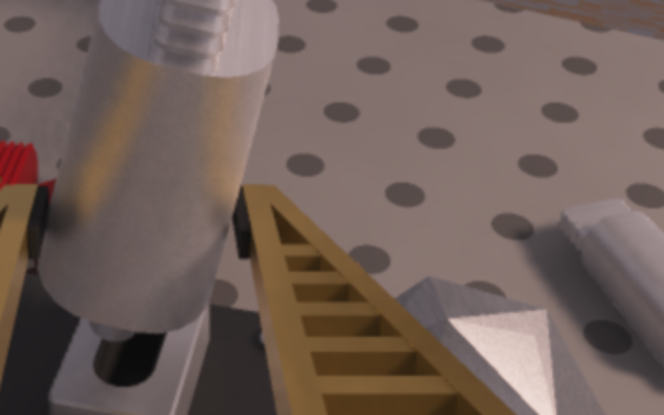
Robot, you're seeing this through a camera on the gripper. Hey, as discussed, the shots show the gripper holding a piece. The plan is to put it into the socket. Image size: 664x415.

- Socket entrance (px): [132, 341]
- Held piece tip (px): [116, 299]
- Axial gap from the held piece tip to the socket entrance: 5.6 mm
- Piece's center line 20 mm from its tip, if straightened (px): [111, 182]
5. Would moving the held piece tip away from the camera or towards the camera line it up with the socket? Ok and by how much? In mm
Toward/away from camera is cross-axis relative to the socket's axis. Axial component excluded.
2.2 mm towards
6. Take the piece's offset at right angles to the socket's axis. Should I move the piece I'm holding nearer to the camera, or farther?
I should move it nearer.
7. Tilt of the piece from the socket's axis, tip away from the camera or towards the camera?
Away
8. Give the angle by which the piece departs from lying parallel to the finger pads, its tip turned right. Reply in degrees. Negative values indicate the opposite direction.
-11
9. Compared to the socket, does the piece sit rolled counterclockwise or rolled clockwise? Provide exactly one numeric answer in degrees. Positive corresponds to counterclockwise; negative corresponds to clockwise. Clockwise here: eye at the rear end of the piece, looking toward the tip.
8
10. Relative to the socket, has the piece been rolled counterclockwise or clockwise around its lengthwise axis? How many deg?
8° counterclockwise
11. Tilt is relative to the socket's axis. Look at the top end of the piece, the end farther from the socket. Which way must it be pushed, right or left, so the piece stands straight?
Left
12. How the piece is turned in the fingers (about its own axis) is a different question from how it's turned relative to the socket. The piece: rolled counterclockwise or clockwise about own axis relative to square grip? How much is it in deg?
7° clockwise
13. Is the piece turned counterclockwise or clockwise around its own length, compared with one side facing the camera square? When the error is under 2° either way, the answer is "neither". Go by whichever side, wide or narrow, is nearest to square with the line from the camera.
Counterclockwise
